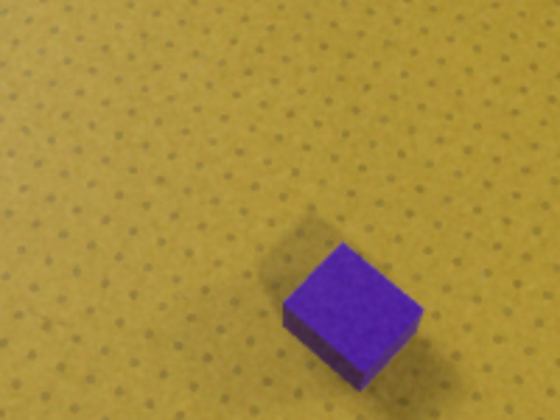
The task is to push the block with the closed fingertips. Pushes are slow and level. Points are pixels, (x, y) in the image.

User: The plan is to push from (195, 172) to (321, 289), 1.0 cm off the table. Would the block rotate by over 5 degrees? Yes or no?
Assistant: No
